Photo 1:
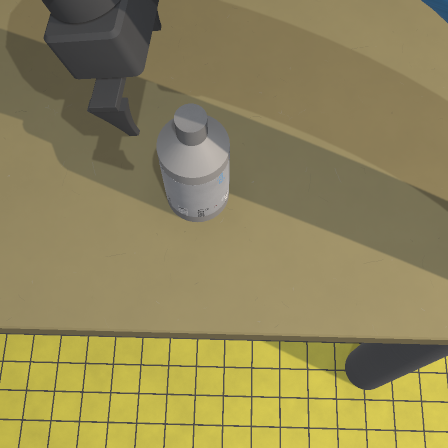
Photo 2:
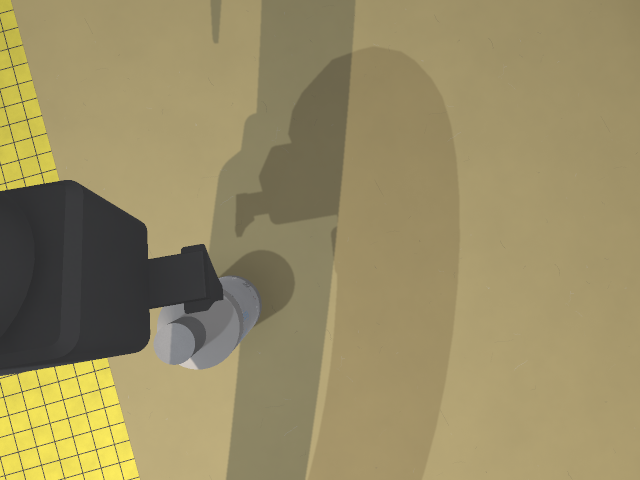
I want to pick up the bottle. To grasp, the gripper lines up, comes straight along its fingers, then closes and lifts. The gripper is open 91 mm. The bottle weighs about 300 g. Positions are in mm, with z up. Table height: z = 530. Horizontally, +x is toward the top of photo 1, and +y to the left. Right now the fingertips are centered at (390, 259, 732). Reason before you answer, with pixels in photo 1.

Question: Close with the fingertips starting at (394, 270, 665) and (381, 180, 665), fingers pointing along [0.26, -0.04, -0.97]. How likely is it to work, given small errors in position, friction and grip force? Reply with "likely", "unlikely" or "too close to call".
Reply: Open fingertips: (142, 119) and (245, 132)
Their height above the table: 135 mm
Way in: clear.
The fingers overlap it by 22 mm from their tips.
Width at the pads: 27 mm
Once gripped, the pads press on it head-on.
Weight: about 300 g
Center of mass: (195, 167)
The pads can hold that.
Answer: likely
